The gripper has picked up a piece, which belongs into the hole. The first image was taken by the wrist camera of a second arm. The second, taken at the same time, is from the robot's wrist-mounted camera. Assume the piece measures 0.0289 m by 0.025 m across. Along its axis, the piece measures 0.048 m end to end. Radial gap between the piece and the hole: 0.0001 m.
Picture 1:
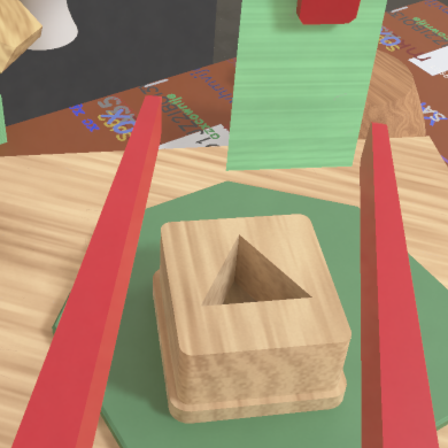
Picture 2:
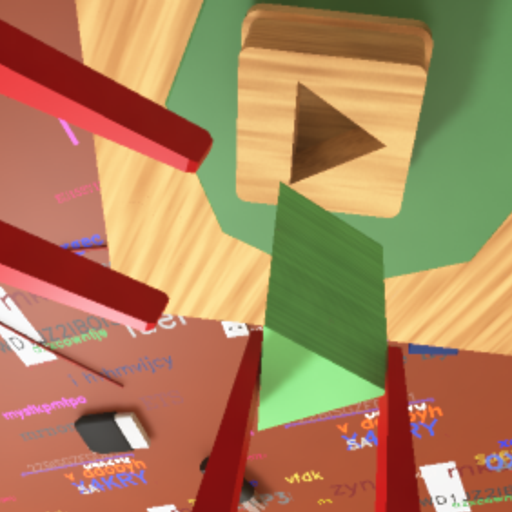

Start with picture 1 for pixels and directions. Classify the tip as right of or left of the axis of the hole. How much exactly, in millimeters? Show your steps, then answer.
Tip at (281, 147), hole at (250, 278)
Gap along the axis ≈ 42.2 mm
Pushed straight in, it lands at (263, 276)
Its miss has a component of 12.3 px right
Scale that way ≈ 3.82 px/mm
Offset = 12.3 / 3.82 = 3.2 mm
So: 3.2 mm right
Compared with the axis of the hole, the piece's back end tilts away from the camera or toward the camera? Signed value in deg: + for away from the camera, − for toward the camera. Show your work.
Tip at (281, 147)
20 mm back along its center line: (292, 69)
If it were straight, that would be at (291, 72)
The difference has a component of 2.7 px away from the camera
At about 2.44 px/mm, that's 2.7 / 2.44 = 1.1 mm
Its back end leans asin(1.1 / 20) = 3° that way, so its tip points toward the camera
So: 3
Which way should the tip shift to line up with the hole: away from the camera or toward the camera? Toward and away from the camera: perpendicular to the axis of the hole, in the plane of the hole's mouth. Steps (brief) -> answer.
Picture 1: tip at (281, 147), hole at (250, 278)
Picture 2: tip at (311, 239), hole at (324, 139)
Let g be the gap along the axis, d the offset away from picture 1's camera, and s the offset to the right in picture 1
s ≈ 3.2 mm
In picture 1 it looks 30.5 mm out along the axis: 0.7 g + 0.71 d - 0.01 s = 30.5
In picture 2 it looks 0.4 mm across the axis (right is positive): 0.97 d - 0.26 s = 0.4
Solving: g = 42.3 mm, d = 1.3 mm
So: toward
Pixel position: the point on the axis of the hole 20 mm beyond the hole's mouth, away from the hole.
(257, 221)
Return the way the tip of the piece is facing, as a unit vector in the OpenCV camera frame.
[-0.07, 0.79, 0.61]
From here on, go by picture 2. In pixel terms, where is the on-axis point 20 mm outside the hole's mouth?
(318, 177)
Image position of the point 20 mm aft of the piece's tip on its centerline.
(308, 294)
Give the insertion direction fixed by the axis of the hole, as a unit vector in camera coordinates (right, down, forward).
[0.11, -0.74, 0.67]
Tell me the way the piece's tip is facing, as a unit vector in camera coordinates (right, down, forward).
[0.06, -0.76, 0.65]
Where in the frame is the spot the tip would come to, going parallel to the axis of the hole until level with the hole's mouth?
(324, 151)
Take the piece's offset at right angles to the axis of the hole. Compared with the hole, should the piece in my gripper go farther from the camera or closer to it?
It should go closer to the camera.
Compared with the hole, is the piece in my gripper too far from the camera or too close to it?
It's too far from the camera.
